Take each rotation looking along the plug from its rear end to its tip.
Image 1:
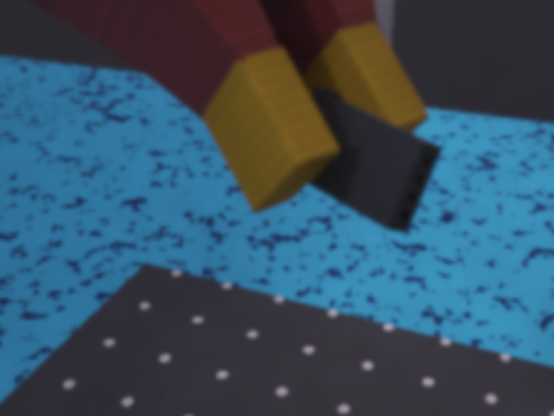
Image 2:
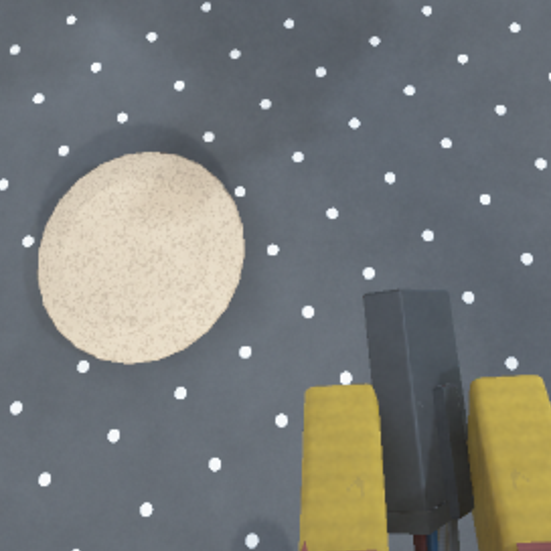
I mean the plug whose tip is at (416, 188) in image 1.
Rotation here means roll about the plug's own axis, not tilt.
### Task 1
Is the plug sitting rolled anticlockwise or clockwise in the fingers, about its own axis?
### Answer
Anticlockwise
